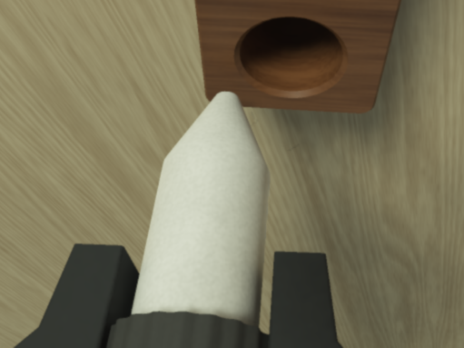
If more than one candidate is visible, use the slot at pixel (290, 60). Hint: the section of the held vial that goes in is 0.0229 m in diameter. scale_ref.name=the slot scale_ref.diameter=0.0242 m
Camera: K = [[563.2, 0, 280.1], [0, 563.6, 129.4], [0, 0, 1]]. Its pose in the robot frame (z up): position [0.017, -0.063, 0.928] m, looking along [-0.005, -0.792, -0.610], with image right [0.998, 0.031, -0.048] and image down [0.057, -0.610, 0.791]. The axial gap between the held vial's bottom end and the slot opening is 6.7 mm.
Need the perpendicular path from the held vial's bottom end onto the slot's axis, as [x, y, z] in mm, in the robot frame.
[14.4, 7.3, 0.0]
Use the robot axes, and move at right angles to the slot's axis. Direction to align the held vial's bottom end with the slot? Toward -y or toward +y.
+y
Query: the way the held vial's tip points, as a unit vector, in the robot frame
[0.00, 0.02, -1.00]
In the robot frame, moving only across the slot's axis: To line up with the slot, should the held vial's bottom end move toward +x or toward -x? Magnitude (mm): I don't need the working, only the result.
14 mm +x
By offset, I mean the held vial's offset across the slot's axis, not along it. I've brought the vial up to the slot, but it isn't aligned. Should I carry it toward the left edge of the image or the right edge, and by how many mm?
The right edge, 14 mm
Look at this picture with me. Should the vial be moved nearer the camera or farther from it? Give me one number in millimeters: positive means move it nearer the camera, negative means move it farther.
+8 mm
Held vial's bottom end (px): [227, 99]
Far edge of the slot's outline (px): [285, 94]
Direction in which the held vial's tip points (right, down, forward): [0.05, -0.80, 0.60]
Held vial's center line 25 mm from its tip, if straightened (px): [214, 190]
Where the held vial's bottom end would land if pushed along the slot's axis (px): [230, 78]
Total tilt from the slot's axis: 0.9 degrees
